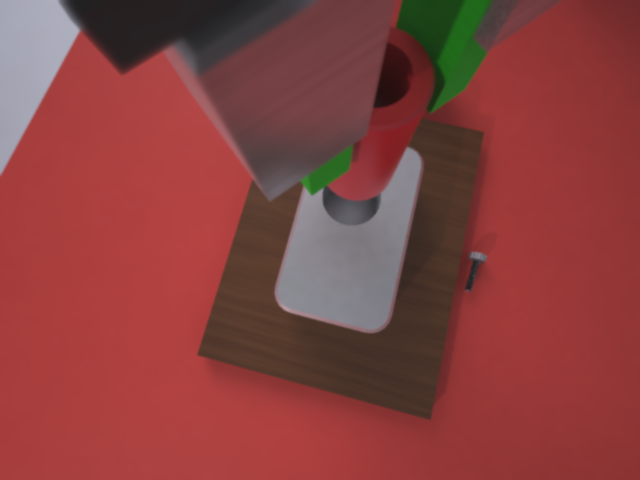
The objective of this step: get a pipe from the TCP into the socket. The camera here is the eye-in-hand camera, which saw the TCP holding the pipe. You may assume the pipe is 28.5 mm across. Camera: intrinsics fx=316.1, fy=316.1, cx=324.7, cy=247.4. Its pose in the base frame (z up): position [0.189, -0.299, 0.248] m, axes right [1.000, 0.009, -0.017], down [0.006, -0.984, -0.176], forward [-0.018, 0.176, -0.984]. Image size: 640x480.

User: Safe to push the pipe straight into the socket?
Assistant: Yes. It's lined up and straight, so guide it straight in.
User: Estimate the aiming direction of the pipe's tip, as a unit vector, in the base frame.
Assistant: [0.00, 0.00, -1.00]
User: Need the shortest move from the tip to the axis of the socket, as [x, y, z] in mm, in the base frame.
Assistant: [0.1, 0.0, 0.0]
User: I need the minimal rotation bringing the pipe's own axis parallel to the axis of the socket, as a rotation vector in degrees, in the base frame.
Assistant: [0, 0, 0]
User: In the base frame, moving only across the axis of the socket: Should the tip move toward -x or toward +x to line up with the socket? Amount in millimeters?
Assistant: 0.1 mm +x
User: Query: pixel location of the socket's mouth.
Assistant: (351, 197)
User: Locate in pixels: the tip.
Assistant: (357, 165)
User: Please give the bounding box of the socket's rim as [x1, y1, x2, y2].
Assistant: [322, 169, 380, 225]
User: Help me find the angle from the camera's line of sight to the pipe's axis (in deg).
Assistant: 25
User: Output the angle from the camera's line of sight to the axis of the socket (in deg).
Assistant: 20
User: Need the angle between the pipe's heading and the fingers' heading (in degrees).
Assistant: 0
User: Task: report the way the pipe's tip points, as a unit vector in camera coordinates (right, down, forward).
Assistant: [0.02, 0.18, 0.98]
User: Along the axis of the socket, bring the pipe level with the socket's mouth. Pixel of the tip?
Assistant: (351, 197)
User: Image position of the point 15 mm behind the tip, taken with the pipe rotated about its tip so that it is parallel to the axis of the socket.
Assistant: (361, 146)
